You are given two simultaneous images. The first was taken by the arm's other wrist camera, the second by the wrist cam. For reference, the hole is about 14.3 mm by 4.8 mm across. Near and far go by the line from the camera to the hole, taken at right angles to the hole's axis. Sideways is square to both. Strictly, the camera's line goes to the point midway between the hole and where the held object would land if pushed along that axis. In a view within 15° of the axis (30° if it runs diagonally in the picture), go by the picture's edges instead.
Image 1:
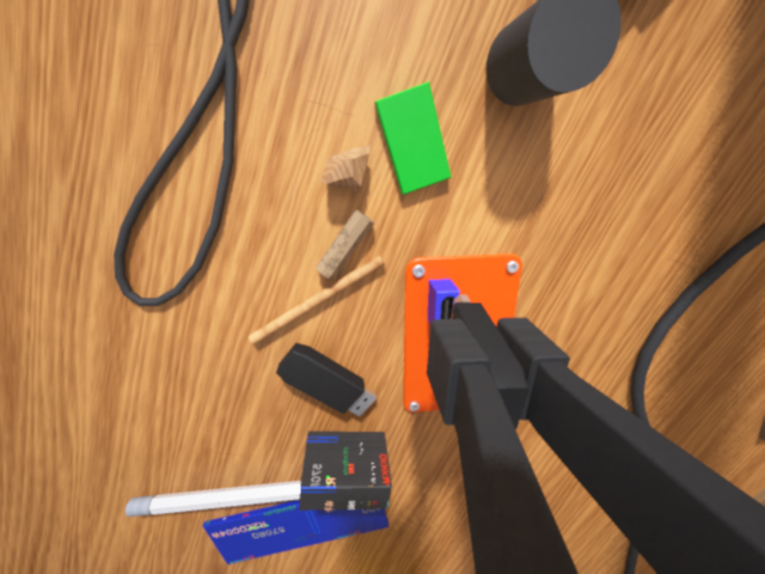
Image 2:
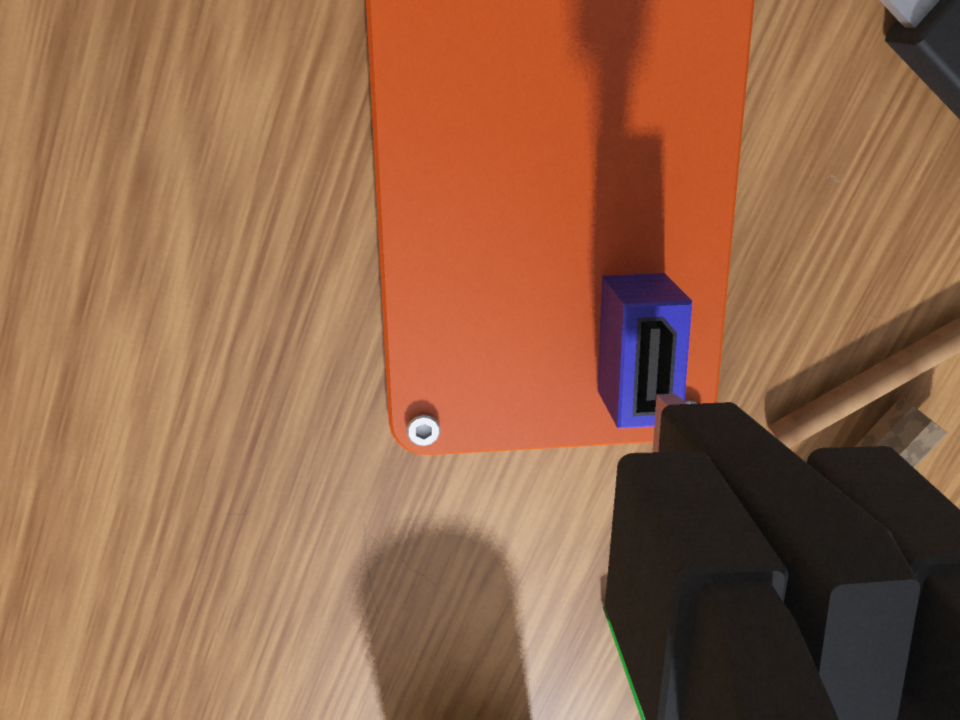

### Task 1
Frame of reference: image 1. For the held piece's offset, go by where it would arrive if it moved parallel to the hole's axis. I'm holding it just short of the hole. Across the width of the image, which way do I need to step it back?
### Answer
To the left.
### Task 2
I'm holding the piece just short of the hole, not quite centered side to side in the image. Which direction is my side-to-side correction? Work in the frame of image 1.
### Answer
Leftward.
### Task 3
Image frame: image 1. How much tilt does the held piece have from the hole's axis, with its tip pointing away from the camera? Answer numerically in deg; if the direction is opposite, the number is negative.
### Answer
-2
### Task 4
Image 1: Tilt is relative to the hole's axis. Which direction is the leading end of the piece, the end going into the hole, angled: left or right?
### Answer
right
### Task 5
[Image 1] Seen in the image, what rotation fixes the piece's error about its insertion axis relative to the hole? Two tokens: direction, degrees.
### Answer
anticlockwise 2
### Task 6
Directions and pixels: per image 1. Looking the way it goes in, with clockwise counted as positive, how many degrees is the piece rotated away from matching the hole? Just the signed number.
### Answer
+2
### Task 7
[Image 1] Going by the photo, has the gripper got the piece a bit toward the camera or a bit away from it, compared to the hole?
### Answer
A bit toward the camera, 5 mm.
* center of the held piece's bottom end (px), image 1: (458, 310)
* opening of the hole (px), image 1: (447, 312)
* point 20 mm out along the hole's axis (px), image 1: (462, 337)
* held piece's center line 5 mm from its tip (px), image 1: (461, 317)
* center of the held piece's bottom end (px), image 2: (668, 441)
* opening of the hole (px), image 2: (654, 367)
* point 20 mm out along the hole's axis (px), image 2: (698, 428)
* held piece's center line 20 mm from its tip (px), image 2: (728, 507)
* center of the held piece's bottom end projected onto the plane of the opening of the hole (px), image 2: (646, 407)
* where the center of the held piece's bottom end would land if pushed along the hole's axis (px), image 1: (449, 298)
